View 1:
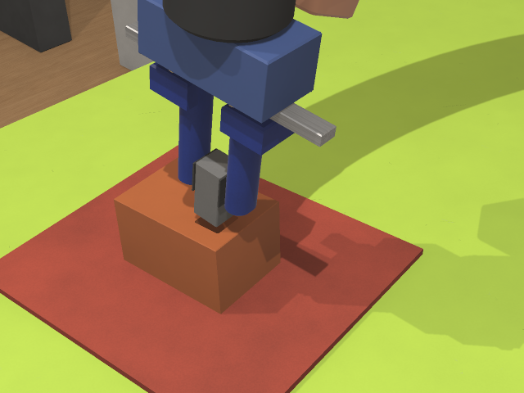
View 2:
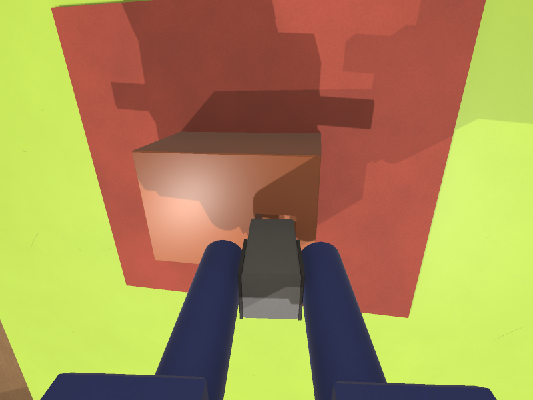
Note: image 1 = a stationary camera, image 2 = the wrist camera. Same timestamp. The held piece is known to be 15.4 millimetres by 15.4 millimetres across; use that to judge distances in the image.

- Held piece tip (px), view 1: (215, 211)
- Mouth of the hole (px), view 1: (216, 219)
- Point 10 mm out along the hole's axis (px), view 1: (215, 203)
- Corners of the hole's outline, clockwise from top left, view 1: (193, 221), (215, 206), (239, 217), (218, 234)
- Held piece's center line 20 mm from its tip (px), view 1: (217, 180)
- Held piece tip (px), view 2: (271, 237)
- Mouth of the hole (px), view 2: (275, 233)
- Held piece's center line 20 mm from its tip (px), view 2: (271, 271)
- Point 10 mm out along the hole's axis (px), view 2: (271, 247)
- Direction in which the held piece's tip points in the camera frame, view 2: [0.03, -0.40, 0.91]
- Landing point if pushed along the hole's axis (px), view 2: (273, 231)
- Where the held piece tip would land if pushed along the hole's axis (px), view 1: (216, 218)

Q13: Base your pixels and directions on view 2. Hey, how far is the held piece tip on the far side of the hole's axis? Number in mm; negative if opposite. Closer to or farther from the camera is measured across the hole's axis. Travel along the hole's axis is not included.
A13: -0.4

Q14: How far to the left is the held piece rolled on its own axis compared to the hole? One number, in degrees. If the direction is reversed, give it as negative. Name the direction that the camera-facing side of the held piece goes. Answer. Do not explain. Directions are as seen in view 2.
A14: -1

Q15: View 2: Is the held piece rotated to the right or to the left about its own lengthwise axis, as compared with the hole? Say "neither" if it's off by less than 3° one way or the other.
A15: neither

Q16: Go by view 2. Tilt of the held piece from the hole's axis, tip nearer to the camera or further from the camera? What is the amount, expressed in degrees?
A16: Further, 2°

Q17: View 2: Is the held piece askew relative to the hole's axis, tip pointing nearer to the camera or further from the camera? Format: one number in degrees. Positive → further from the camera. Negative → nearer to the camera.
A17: 2

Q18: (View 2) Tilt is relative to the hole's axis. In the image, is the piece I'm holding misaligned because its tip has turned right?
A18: No

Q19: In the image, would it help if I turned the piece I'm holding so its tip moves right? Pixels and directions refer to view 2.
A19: Yes

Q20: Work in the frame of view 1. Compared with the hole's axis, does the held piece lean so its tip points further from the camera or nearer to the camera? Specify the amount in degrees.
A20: Further, 6°

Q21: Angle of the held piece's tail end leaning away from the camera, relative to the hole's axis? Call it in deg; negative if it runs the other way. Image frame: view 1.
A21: -6
